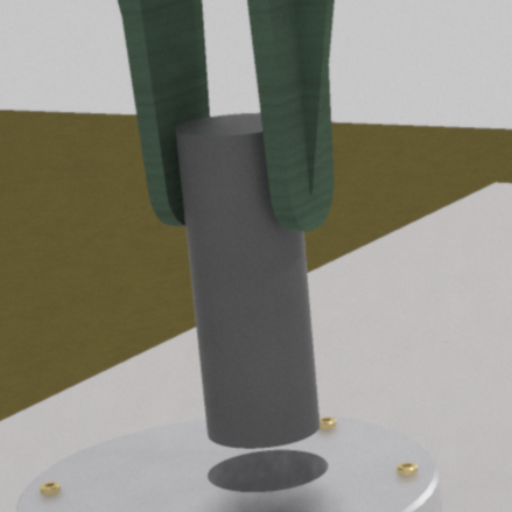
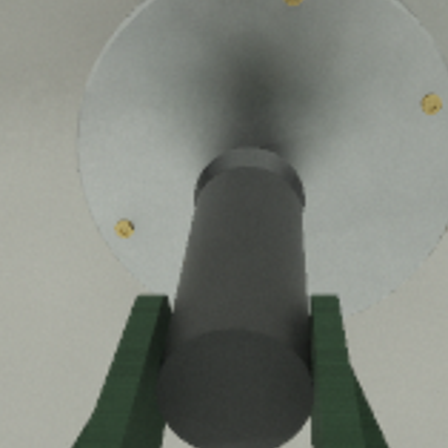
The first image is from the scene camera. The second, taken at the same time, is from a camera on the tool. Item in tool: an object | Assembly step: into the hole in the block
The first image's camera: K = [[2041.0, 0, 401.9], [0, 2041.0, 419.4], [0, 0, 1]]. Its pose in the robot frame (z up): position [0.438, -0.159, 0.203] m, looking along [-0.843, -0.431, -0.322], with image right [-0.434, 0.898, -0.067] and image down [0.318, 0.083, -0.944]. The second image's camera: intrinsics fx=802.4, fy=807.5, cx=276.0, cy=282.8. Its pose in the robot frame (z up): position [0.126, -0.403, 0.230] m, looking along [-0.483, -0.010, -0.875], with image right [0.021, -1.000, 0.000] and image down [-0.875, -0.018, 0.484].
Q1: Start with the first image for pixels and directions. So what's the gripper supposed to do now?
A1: It's lined up and straight, so push it straight in.
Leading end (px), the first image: (264, 429)
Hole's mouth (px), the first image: (267, 470)
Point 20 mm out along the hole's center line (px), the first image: (260, 391)
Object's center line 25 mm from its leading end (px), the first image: (254, 328)
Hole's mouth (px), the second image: (249, 200)
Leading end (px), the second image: (248, 217)
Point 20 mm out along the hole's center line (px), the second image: (247, 234)
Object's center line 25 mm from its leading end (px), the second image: (244, 263)
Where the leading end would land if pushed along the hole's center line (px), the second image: (249, 200)
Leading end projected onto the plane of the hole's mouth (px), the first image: (267, 470)
